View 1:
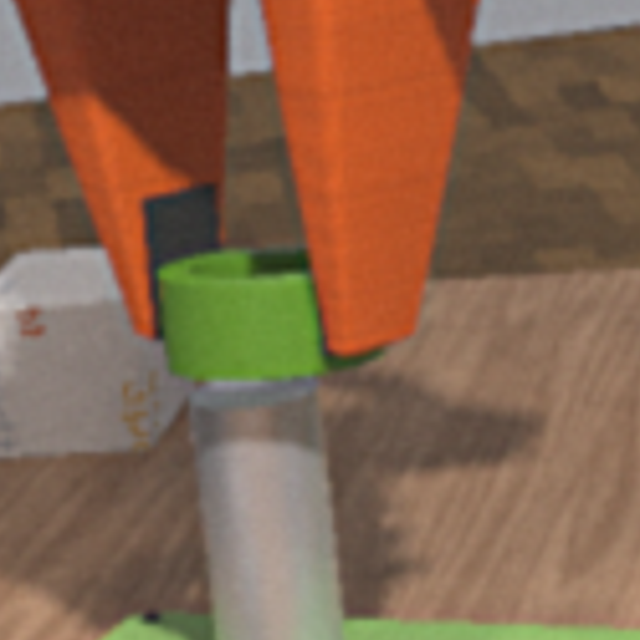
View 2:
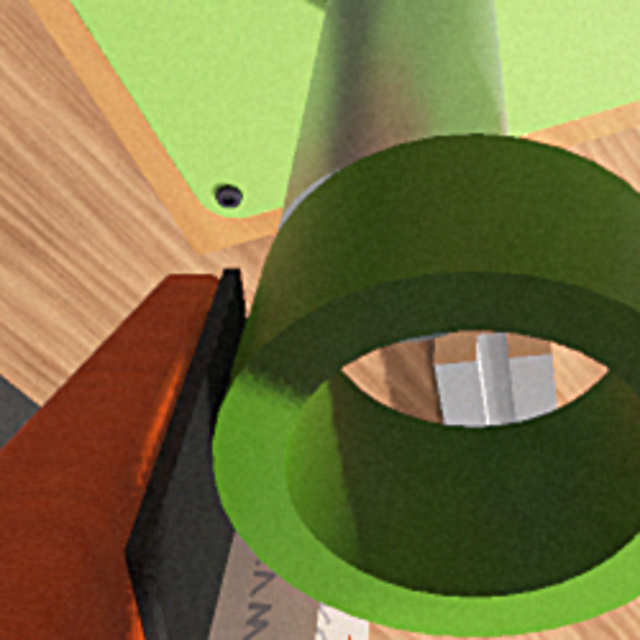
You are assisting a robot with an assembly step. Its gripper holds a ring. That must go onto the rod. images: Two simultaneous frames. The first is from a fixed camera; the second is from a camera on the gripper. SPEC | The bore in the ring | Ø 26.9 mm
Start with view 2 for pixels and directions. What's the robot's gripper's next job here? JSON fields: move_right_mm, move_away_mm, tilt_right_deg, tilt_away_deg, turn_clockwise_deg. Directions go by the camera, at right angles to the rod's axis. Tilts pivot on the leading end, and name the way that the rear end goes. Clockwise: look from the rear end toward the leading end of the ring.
{"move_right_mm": -6.8, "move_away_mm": -0.6, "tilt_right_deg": 2, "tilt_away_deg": 4, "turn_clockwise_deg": 0}
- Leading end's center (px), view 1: (276, 359)
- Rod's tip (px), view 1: (253, 390)
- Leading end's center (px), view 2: (474, 313)
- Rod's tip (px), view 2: (398, 256)
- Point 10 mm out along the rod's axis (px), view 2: (393, 343)
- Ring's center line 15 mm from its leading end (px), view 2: (474, 463)
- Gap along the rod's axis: 6.2 mm
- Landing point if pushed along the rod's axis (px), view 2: (472, 261)
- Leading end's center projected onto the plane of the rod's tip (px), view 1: (280, 395)
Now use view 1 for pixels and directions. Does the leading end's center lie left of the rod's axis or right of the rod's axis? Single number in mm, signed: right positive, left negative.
+4.3
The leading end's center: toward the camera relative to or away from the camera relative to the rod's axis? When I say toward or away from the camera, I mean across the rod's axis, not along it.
Toward
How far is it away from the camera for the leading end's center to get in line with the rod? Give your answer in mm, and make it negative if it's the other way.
+5.3
